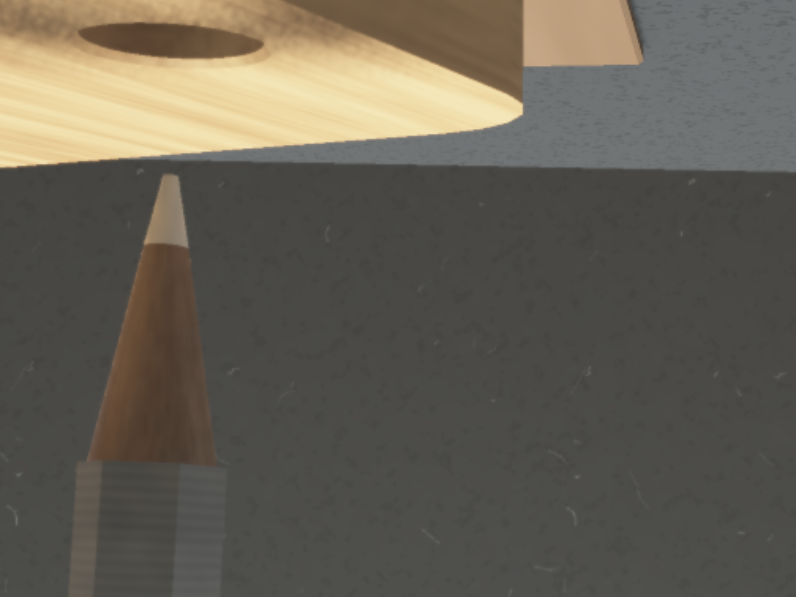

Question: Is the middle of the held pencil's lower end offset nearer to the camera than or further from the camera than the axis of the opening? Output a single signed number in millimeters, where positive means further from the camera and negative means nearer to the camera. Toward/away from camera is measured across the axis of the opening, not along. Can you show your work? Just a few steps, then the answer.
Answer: Leading end at (170, 176), opening at (172, 47)
Gap along the axis ≈ 7.7 mm
Pushed straight in, it lands at (171, 47)
Its miss has a component of 0.2 px further from the camera
Scale that way ≈ 3.78 px/mm
Offset = 0.2 / 3.78 = 0.1 mm
Answer: 0.1

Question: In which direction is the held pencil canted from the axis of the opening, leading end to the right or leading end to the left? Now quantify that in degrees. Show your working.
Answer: Leading end at (170, 176)
20 mm back along its center line: (149, 511)
If it were straight, that would be at (168, 510)
The difference has a component of 18.7 px to the left
At about 17.53 px/mm, that's 18.7 / 17.53 = 1.1 mm
Its back end leans asin(1.1 / 20) = 3° that way, so its leading end points to the right
Answer: 3° right

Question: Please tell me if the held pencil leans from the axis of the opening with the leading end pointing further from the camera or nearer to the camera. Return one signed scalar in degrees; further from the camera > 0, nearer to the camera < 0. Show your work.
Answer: Leading end at (170, 176)
20 mm back along its center line: (149, 511)
If it were straight, that would be at (168, 510)
The difference has a component of 1.6 px nearer to the camera
At about 1.01 px/mm, that's 1.6 / 1.01 = 1.6 mm
Its back end leans asin(1.6 / 20) = 5° that way, so its leading end points further from the camera
Answer: 5
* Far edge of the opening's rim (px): (171, 66)
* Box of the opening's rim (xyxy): [77, 24, 263, 67]
